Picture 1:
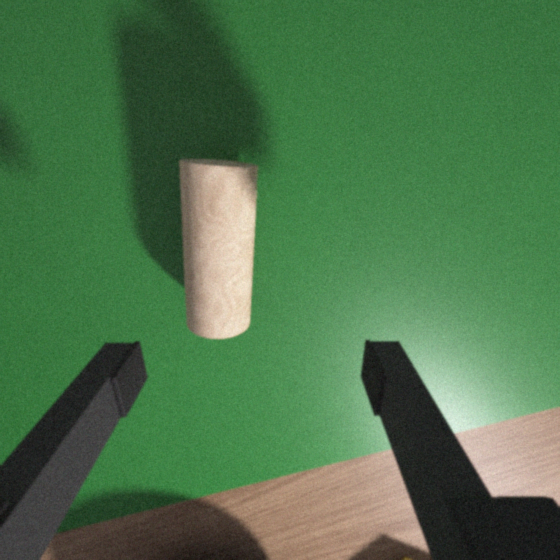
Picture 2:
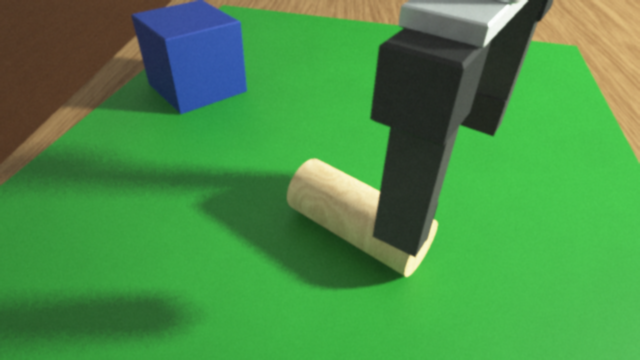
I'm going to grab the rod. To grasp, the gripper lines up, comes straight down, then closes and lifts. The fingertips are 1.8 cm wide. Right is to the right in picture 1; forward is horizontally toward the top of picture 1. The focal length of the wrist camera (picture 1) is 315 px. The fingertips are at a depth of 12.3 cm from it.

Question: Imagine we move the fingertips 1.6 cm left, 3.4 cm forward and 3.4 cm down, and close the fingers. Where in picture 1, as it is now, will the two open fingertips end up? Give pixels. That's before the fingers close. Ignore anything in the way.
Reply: [125, 248] and [316, 247]

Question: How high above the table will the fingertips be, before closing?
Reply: 1.3 cm

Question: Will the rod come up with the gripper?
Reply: Yes.
